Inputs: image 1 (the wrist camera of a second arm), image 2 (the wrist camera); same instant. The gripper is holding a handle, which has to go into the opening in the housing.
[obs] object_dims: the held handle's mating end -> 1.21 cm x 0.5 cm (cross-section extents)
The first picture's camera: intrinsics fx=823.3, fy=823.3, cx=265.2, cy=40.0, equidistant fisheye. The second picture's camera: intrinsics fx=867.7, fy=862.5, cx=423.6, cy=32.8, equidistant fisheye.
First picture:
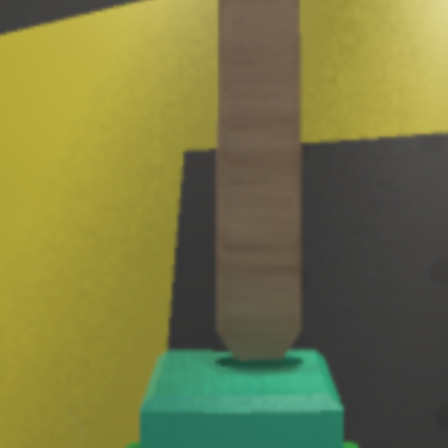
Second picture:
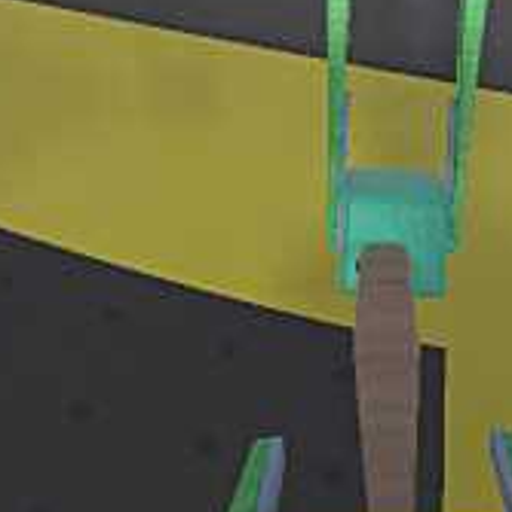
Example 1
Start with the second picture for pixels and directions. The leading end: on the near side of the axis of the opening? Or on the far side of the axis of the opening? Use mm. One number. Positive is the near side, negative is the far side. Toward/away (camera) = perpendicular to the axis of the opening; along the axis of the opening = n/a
+4.7
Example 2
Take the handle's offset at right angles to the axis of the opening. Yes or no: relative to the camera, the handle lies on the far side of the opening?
No
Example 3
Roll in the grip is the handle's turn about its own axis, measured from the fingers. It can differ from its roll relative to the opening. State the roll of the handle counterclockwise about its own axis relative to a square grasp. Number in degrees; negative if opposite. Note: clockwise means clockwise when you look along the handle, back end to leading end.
0
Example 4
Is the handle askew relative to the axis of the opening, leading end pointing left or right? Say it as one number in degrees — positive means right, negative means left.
+1
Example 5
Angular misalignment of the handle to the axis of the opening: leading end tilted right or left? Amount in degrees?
1° right
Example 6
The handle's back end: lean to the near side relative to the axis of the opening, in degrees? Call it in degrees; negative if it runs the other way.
-3
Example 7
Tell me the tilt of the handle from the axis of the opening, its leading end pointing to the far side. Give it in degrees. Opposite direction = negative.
-3
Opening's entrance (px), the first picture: (259, 361)
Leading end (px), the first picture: (259, 357)
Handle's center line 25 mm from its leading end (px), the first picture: (259, 187)
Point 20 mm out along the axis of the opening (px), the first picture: (259, 232)
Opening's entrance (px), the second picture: (382, 267)
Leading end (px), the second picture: (384, 251)
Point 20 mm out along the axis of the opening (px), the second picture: (383, 292)
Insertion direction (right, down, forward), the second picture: [-0.06, -0.02, 1.00]
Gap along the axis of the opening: 2.1 mm
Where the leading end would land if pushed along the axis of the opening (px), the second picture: (384, 249)
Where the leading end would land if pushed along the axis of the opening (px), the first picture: (259, 370)
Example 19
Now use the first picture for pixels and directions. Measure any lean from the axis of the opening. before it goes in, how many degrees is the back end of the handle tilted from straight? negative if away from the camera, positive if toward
-3°
